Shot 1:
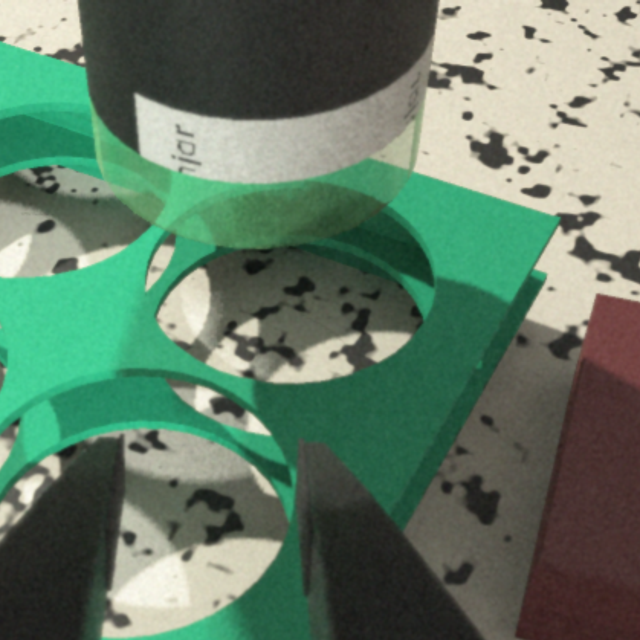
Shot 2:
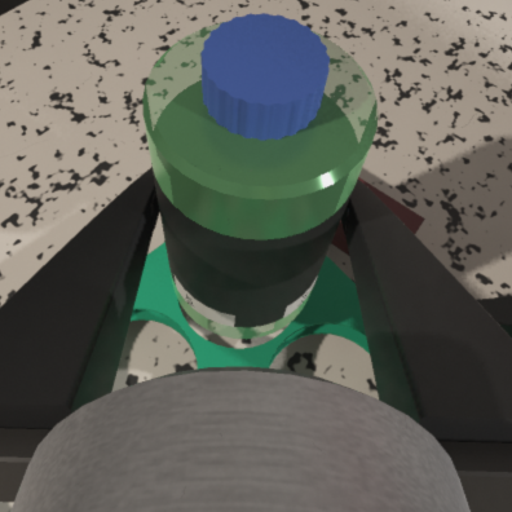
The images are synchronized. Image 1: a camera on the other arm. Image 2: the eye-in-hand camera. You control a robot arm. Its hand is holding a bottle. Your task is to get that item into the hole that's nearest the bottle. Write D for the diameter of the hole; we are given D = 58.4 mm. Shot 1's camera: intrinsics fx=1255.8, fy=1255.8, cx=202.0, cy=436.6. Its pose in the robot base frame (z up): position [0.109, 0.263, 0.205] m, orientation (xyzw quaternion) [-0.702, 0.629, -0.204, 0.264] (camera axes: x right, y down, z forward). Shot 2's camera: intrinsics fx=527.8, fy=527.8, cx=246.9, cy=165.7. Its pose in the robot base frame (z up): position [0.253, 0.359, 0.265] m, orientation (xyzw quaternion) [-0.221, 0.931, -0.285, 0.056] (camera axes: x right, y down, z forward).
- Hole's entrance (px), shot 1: (289, 274)
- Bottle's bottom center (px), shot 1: (256, 144)
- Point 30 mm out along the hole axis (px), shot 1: (290, 154)
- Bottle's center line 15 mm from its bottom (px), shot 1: (256, 73)
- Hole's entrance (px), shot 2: (239, 284)
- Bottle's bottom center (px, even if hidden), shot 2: (242, 269)
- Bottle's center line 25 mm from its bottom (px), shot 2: (245, 242)
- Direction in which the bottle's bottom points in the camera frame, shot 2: [-0.05, 0.56, 0.83]
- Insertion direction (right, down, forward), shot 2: [-0.02, 0.56, 0.83]
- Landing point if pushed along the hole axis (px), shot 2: (241, 299)
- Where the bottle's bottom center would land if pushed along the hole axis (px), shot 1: (258, 287)
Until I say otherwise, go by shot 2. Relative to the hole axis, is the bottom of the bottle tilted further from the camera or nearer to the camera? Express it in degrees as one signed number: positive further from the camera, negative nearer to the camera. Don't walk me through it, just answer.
-1
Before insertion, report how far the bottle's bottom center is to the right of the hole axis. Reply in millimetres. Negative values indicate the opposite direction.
1
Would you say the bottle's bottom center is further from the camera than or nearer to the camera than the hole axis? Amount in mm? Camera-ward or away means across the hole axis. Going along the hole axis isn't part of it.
7 mm nearer
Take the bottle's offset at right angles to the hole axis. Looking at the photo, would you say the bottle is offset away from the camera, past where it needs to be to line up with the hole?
No
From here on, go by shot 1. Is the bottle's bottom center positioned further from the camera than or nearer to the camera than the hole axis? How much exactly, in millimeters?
4 mm nearer
